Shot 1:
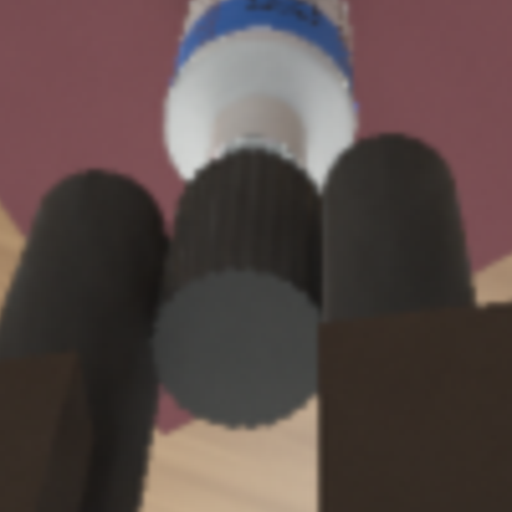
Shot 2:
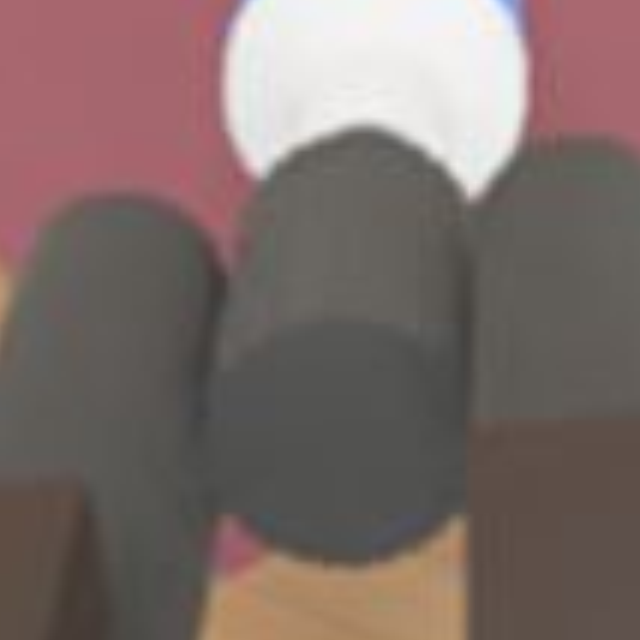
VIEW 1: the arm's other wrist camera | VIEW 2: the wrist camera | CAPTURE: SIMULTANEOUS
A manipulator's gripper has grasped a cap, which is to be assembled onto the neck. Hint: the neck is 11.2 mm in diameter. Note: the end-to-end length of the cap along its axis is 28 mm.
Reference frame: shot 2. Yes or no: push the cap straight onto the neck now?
Yes. It's lined up and straight, so slide it straight on.
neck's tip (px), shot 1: (254, 184)
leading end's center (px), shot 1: (252, 220)
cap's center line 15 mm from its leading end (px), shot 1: (246, 285)
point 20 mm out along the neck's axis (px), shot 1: (247, 265)
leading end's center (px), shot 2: (359, 241)
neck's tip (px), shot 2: (366, 183)
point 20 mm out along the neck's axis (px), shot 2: (355, 310)
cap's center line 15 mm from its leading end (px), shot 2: (350, 343)
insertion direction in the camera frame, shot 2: [0.03, -0.31, 0.95]
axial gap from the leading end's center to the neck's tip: 10 mm
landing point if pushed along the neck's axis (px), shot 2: (364, 184)
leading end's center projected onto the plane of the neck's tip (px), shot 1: (255, 184)
